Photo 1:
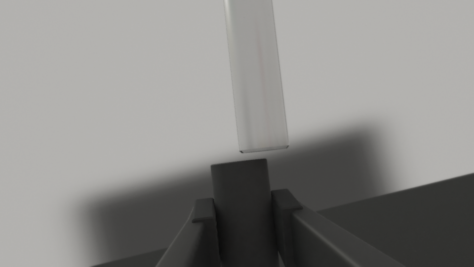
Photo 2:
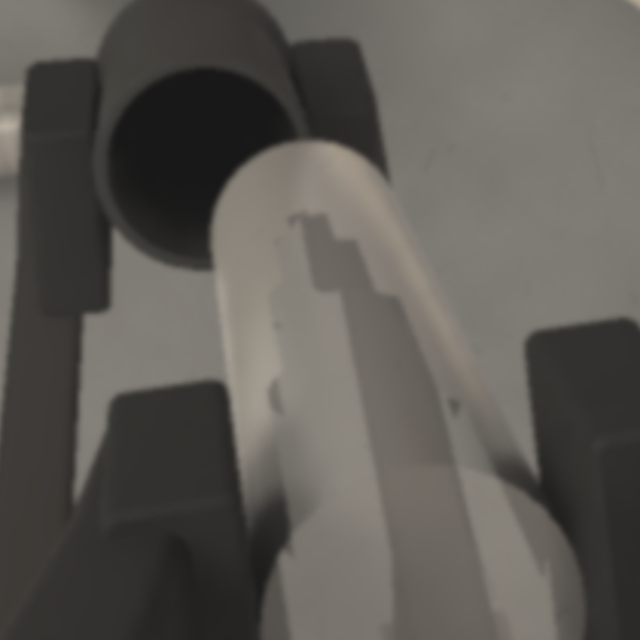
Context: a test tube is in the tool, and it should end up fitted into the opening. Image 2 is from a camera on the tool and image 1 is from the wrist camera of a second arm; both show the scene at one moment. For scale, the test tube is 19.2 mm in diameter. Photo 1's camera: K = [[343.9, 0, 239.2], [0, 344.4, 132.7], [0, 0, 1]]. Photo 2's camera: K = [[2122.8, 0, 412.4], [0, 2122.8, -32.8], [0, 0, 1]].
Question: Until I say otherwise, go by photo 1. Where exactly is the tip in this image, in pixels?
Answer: (264, 150)
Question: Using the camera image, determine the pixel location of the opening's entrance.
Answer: (238, 161)
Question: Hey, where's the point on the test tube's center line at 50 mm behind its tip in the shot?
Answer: (249, 22)
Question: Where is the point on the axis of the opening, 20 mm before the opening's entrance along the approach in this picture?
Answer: (232, 111)
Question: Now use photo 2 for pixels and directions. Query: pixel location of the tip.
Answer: (306, 232)
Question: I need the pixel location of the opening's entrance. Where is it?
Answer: (204, 163)
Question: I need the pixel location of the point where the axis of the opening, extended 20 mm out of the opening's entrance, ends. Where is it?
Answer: (209, 206)
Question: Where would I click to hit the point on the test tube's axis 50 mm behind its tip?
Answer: (355, 392)
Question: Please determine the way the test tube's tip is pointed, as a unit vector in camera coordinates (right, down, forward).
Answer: [-0.12, -0.13, 0.98]
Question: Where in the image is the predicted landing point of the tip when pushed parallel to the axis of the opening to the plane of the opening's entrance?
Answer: (304, 225)
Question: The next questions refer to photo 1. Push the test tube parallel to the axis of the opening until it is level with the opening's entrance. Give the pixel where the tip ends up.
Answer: (265, 158)
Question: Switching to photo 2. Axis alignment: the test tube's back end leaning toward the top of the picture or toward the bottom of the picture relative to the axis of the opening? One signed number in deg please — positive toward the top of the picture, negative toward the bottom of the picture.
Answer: -1
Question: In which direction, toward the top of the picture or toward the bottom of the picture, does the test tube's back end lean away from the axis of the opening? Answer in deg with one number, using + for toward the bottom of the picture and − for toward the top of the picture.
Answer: +1
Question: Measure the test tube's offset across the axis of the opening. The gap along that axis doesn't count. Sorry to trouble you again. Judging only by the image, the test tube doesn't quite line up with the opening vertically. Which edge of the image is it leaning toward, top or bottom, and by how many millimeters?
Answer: Bottom, 6.7 mm
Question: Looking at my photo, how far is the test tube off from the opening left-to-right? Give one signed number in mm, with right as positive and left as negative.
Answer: +10.1 mm
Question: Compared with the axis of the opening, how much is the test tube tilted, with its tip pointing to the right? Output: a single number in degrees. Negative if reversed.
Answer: 0
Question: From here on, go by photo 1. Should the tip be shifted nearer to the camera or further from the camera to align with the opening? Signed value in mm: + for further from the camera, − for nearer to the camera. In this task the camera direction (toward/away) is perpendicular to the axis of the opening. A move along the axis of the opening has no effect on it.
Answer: +6.3
